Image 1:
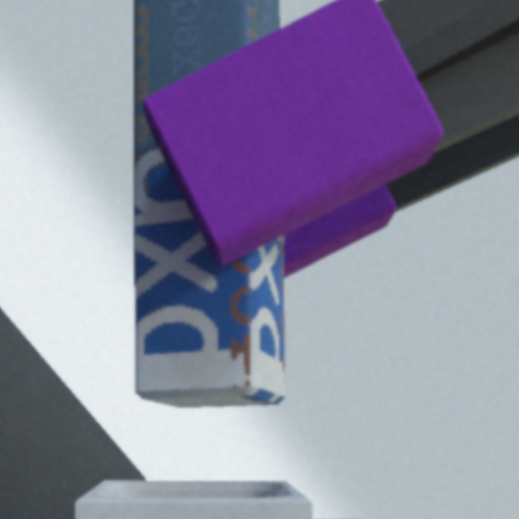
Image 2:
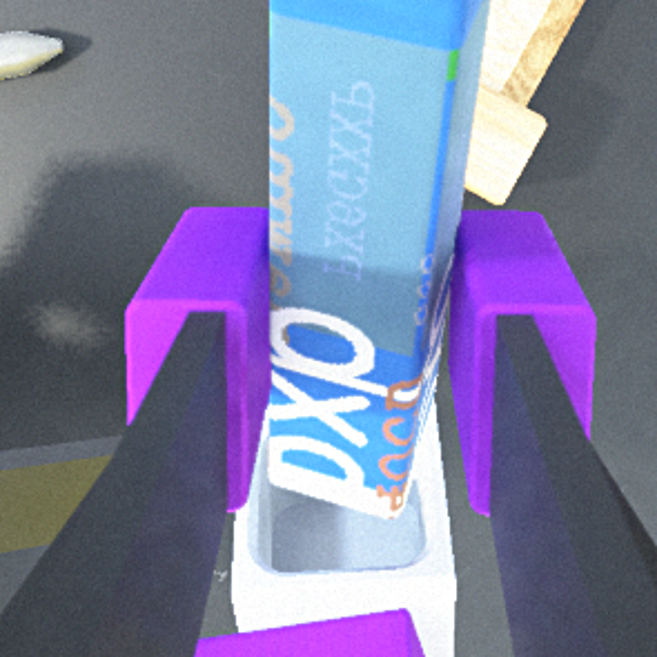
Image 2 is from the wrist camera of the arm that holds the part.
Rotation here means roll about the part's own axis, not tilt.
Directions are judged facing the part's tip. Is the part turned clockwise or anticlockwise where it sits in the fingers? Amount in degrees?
anticlockwise, 16 degrees
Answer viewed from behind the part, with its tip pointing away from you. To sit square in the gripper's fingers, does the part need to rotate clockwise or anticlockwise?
anticlockwise
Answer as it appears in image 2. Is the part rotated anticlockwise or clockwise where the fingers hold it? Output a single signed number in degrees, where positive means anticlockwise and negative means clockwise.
-16
